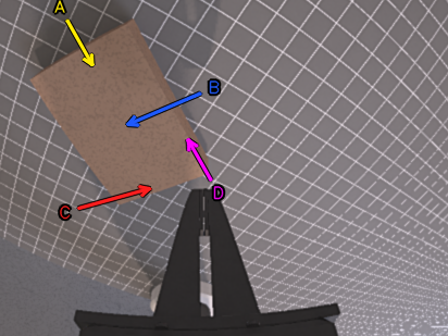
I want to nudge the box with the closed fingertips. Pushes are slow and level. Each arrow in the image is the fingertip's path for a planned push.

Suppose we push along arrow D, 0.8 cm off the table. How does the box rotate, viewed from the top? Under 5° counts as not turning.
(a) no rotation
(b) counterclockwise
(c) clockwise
b

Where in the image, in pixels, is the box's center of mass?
(122, 121)

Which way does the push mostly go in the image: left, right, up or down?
up
